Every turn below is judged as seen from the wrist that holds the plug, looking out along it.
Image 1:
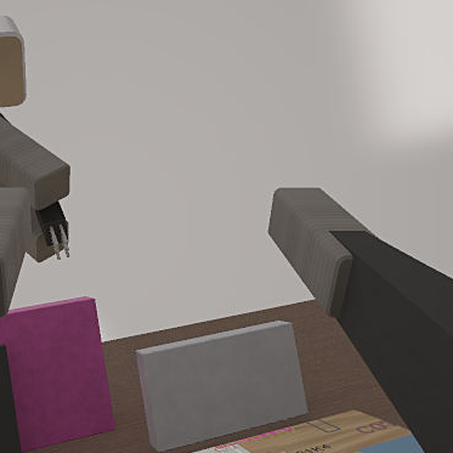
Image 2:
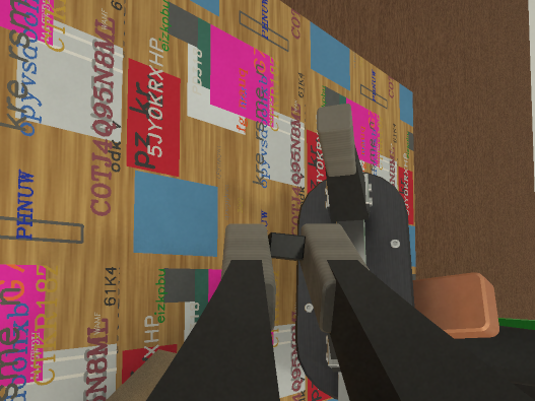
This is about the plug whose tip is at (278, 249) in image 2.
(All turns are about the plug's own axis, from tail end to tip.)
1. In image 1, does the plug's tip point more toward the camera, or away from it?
toward
